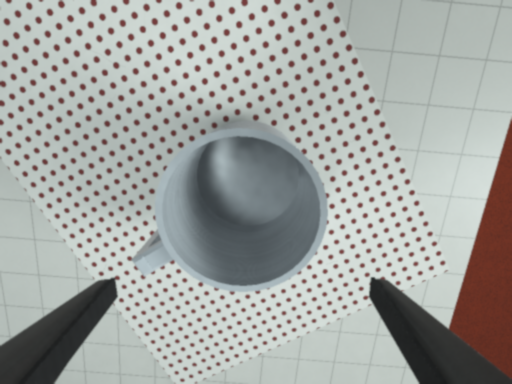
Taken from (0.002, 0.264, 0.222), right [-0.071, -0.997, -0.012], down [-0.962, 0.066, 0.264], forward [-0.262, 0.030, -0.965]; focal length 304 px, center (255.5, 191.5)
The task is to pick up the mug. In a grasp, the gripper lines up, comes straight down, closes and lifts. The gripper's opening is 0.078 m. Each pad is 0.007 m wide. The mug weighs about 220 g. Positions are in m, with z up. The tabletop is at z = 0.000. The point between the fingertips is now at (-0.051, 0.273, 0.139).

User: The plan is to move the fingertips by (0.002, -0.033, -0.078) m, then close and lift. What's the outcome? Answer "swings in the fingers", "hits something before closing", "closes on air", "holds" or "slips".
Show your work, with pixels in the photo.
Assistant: Open fingertips: (238, 200) and (380, 199)
Their height above the table: 0.061 m
Way in: clear.
The fingers overlap it by 0.025 m from their tips.
Width at the pads: 0.003 m
Once gripped, the pads press on it head-on.
Weight: about 220 g
Center of mass: (237, 194), 0.044 m horizontally from the middle of where it's gripped
The pads can hold that.
Answer: holds
